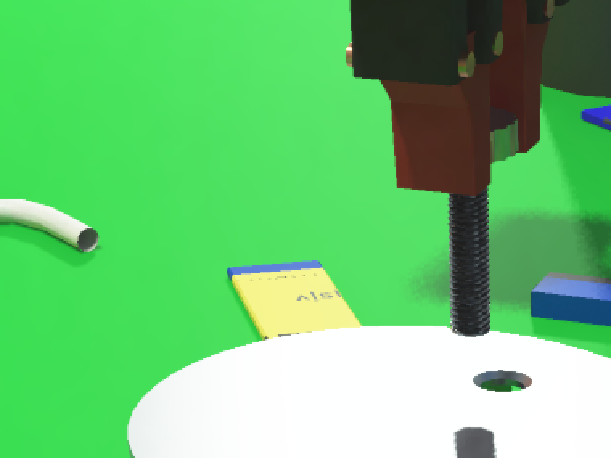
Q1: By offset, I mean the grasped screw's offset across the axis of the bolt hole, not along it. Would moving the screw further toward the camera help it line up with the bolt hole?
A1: No

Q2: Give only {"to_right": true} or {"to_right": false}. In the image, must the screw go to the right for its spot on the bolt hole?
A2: {"to_right": true}

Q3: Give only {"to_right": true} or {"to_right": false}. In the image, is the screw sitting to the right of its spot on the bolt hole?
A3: {"to_right": false}

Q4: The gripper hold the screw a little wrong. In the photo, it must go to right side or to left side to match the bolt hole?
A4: Right side
